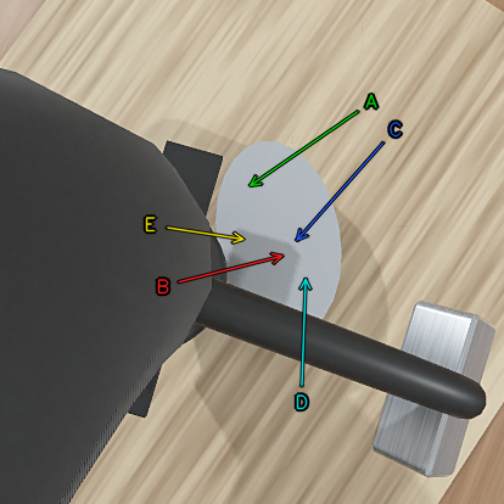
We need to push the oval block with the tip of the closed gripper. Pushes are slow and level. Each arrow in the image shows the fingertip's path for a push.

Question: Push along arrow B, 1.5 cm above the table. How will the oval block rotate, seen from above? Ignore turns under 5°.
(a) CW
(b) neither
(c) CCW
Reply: c
